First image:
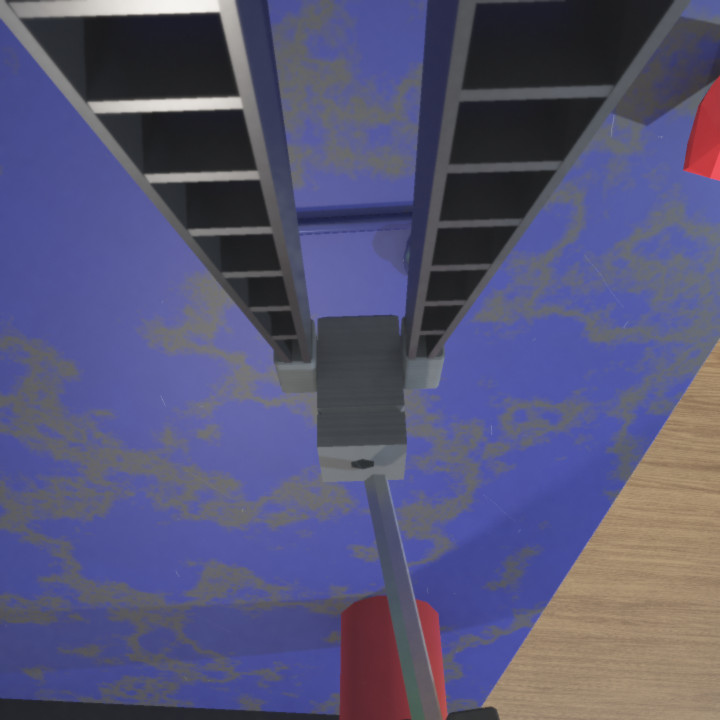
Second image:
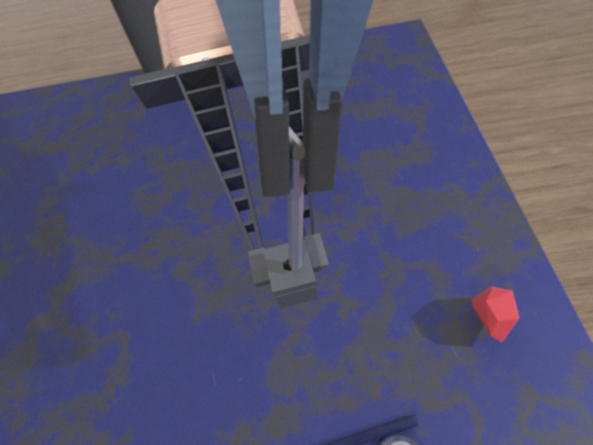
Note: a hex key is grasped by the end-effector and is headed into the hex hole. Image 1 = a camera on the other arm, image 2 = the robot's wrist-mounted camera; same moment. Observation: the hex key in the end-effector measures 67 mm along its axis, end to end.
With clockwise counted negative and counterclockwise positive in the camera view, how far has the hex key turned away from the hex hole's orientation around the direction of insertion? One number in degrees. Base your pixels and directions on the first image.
+14°
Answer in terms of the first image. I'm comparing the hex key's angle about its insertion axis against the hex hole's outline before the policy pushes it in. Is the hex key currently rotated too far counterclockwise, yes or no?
Yes.
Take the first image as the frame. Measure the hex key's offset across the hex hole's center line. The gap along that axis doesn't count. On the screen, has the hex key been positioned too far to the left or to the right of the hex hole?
It has been positioned too far to the right.
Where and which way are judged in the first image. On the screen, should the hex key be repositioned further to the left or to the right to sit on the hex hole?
It should be repositioned further to the left.
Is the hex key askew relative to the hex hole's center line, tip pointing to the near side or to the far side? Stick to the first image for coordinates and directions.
far side
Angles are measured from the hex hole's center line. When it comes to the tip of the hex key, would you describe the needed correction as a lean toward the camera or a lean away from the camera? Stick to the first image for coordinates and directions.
Toward
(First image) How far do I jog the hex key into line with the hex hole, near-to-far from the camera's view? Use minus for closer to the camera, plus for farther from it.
-2 mm
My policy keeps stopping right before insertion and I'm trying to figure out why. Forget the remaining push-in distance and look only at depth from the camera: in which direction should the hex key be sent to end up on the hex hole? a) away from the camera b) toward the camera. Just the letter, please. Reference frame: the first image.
b
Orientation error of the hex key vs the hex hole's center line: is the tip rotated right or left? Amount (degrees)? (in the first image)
8° left
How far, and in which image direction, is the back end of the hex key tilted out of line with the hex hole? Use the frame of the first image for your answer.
8° to the right
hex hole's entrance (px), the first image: (362, 464)
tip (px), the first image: (375, 480)
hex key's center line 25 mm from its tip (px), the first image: (397, 580)
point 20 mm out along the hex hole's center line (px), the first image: (365, 553)
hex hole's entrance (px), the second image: (288, 265)
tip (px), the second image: (295, 265)
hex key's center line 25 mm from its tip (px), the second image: (295, 228)
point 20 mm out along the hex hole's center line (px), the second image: (284, 249)
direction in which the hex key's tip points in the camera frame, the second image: [0.00, 0.66, 0.76]
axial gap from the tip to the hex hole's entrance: 3 mm
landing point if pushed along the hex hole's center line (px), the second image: (296, 267)
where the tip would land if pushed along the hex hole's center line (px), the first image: (375, 467)
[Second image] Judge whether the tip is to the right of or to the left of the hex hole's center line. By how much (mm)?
3 mm right
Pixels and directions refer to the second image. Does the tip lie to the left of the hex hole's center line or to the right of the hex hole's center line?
right
